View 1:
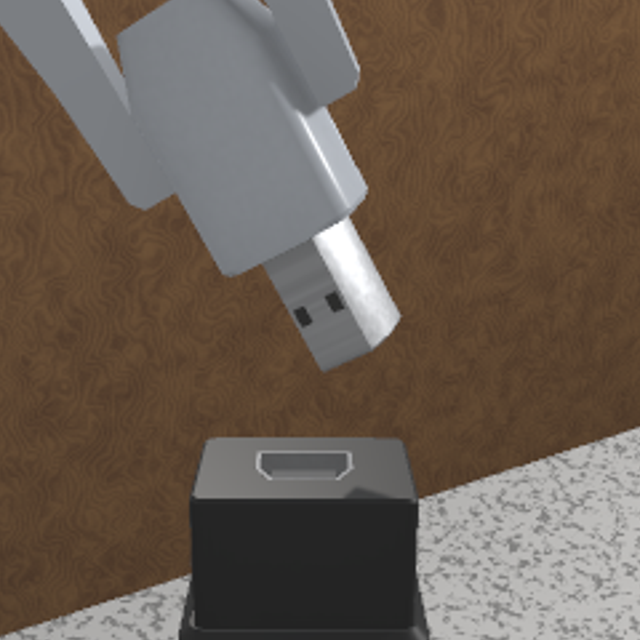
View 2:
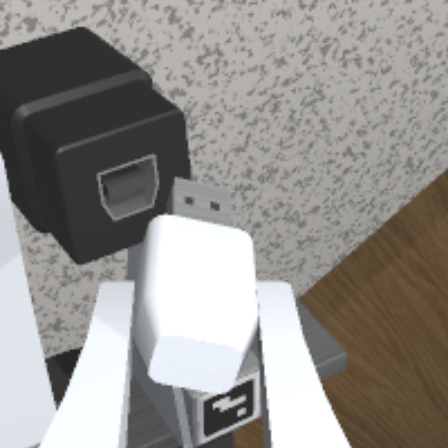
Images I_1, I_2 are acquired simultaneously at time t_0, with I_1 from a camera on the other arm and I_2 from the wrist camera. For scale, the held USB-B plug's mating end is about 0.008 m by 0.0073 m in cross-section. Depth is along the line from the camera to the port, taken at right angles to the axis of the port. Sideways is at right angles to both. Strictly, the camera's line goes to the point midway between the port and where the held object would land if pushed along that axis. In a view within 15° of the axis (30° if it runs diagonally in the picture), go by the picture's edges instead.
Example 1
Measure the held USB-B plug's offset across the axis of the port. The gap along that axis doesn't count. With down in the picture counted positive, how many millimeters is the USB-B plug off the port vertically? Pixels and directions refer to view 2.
-5.0 mm

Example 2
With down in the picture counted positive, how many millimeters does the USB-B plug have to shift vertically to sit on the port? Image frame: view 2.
5.0 mm

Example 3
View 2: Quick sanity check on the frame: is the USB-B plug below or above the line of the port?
Above

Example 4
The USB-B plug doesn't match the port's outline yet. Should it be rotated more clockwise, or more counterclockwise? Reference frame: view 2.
It should be rotated more counterclockwise.

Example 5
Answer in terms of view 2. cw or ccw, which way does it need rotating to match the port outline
ccw

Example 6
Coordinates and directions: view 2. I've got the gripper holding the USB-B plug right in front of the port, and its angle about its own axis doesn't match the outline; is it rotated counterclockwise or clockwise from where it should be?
It's rotated 19.6° clockwise from where it should be.

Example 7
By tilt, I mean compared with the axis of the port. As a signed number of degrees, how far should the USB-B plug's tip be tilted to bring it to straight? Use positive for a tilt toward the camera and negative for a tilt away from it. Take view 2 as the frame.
+16.4°

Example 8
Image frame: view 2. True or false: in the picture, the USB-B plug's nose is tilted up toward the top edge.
True

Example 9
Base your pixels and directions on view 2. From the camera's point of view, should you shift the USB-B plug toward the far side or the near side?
The near side

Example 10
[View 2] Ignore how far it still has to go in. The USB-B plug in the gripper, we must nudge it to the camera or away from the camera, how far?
To the camera, 1.7 mm.

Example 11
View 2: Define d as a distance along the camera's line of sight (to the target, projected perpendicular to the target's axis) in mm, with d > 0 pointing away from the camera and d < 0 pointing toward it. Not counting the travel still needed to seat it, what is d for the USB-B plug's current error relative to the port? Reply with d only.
1.7
